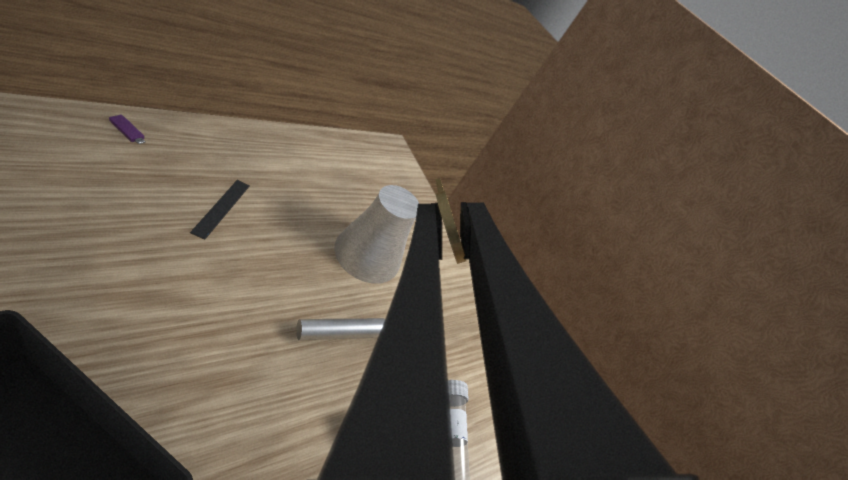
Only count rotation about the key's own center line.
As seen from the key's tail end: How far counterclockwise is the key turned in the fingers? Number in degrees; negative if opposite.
16.5
